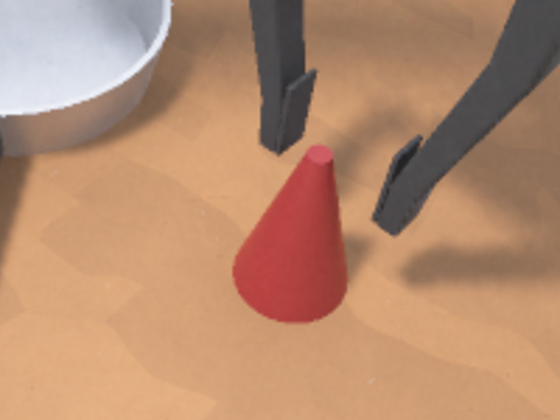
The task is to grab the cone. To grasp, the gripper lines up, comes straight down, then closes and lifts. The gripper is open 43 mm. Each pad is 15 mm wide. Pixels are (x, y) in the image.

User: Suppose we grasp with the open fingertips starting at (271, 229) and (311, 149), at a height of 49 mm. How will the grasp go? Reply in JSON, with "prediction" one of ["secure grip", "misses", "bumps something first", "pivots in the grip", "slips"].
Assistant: {"prediction": "secure grip"}
